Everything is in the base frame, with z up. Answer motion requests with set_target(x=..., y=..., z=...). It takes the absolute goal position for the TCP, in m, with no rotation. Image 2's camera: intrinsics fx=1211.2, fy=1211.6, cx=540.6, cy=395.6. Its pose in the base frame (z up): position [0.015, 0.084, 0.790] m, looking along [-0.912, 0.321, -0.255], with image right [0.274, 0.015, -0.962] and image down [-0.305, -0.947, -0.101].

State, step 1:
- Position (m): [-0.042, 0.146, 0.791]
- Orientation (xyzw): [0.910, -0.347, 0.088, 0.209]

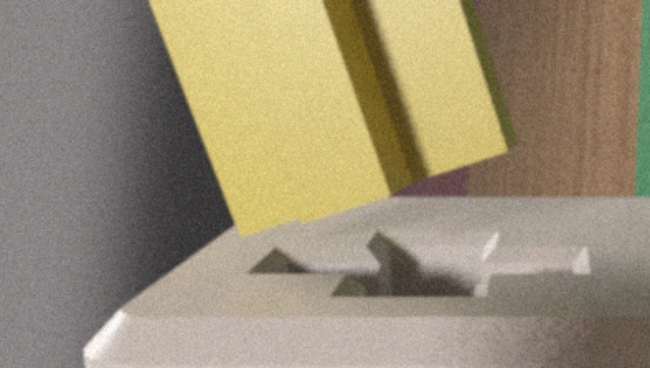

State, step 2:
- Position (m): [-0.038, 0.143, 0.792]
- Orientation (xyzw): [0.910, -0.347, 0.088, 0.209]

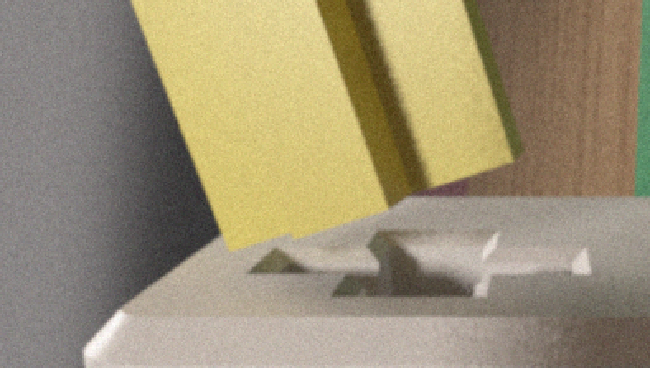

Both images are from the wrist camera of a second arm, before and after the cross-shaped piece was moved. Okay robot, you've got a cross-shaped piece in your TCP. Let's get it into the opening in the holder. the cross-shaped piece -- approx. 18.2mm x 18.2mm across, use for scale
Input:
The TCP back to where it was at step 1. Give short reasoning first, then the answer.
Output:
Now at [-0.038, 0.143, 0.792]
Move by [-0.004, 0.003, -0.001]
x: -0.038 - 0.004 = -0.042
y: 0.143 + 0.003 = 0.146
z: 0.792 - 0.001 = 0.791
Final answer: set_target(x=-0.042, y=0.146, z=0.791)
